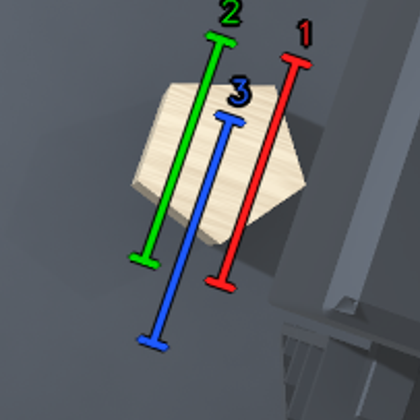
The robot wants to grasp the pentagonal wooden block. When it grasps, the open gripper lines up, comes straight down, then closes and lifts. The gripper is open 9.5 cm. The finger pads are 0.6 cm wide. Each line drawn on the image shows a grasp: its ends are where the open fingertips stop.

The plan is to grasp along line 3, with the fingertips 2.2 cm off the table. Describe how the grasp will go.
A finger hits the pentagonal wooden block on the way in.
